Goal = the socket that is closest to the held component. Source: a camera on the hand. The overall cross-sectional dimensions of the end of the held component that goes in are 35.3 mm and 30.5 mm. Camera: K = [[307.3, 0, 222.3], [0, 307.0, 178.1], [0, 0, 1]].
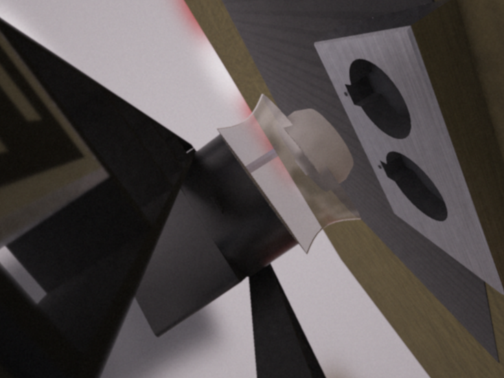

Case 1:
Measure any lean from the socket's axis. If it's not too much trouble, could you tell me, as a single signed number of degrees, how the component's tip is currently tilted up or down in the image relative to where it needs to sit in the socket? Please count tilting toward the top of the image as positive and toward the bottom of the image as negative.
+4°

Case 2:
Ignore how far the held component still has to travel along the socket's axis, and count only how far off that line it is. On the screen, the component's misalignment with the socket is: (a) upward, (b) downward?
(b) downward

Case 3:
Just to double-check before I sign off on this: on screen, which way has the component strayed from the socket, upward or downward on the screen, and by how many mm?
Downward, 2 mm
